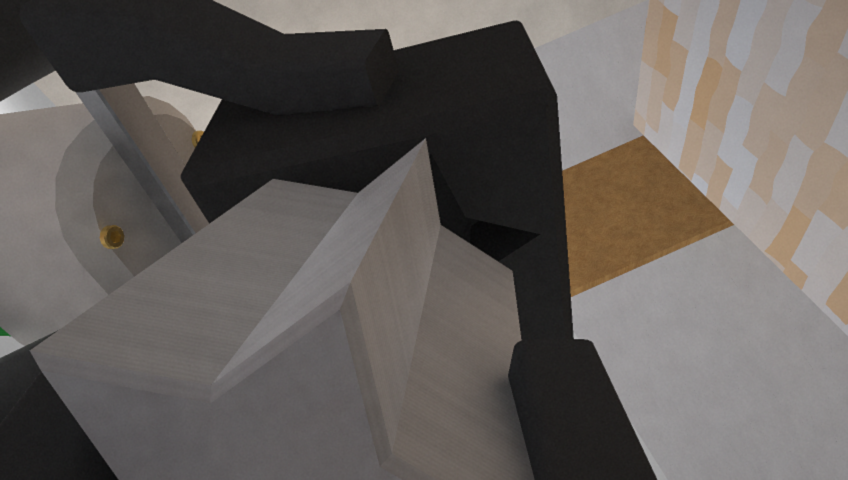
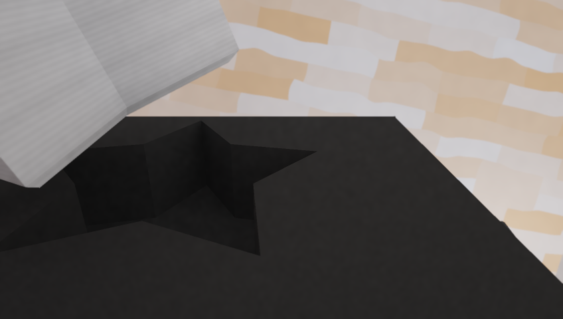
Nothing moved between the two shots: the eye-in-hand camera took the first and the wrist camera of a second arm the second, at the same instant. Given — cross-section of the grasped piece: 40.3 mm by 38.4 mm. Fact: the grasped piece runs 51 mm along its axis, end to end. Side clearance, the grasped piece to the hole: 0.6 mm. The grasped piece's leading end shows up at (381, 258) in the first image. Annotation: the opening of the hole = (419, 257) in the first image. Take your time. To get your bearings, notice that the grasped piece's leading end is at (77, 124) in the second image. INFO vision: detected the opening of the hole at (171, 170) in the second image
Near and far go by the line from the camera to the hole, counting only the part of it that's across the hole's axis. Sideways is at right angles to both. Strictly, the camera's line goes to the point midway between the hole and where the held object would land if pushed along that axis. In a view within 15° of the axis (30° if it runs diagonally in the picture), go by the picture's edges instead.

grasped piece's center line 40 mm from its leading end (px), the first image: (307, 424)
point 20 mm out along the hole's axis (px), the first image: (422, 344)
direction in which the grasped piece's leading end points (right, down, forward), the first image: [0.12, -0.36, 0.92]
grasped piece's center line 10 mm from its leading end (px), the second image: (21, 42)
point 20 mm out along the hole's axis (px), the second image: (150, 17)
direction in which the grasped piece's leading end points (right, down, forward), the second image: [0.36, 0.82, 0.44]
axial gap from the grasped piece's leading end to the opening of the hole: 8.4 mm
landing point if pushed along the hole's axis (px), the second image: (92, 186)
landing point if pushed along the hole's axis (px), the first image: (382, 225)
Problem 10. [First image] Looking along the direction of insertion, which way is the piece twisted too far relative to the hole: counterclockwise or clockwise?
clockwise
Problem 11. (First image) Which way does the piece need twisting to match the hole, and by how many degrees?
Counterclockwise, 15°
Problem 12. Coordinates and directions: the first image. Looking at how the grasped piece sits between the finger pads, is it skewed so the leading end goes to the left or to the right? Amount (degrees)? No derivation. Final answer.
right, 8°
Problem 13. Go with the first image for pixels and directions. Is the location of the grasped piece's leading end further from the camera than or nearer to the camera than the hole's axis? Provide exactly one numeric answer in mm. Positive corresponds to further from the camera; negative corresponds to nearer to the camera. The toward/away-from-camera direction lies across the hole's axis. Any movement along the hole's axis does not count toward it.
-7.5
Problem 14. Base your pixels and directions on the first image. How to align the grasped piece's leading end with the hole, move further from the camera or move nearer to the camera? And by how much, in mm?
further, 7.5 mm
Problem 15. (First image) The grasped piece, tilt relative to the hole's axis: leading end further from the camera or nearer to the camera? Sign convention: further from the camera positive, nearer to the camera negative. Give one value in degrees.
20
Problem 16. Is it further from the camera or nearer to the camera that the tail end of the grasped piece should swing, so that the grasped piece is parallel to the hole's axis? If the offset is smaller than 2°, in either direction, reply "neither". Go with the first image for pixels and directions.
further
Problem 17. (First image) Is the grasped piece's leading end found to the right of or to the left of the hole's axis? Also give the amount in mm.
left, 6.6 mm
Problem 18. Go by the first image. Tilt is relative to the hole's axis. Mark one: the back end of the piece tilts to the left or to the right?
left
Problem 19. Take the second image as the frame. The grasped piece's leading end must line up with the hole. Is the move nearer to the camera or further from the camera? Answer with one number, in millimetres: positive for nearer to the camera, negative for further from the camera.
-0.5
